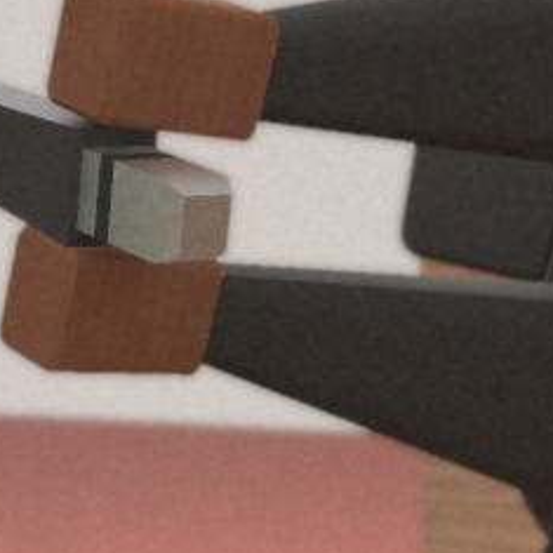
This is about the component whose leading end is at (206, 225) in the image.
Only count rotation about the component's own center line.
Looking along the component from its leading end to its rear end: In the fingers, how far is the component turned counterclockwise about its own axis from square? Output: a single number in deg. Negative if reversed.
7
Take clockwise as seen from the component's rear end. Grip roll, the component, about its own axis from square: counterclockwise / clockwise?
Clockwise
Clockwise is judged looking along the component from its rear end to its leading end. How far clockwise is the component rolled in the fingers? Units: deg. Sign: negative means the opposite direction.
7
